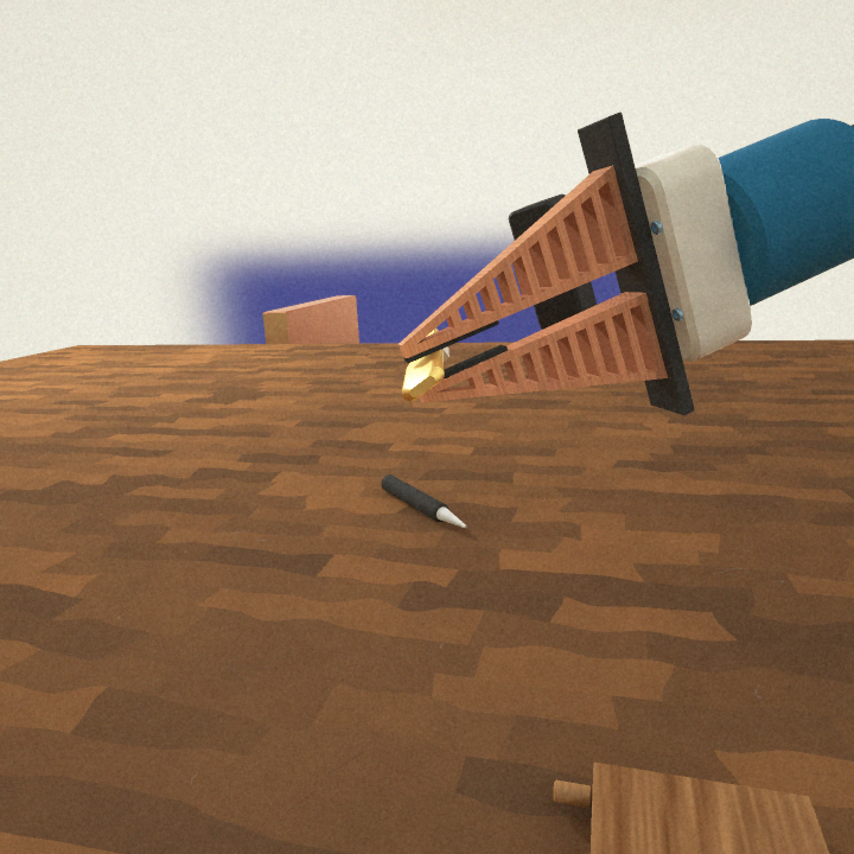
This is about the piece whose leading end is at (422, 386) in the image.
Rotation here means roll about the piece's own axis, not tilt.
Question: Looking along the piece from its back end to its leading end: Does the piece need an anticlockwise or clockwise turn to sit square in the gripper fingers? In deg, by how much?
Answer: Anticlockwise, 17 degrees

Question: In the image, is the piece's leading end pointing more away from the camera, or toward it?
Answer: Toward

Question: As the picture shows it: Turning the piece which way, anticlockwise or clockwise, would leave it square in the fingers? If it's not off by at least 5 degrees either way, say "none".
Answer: Clockwise
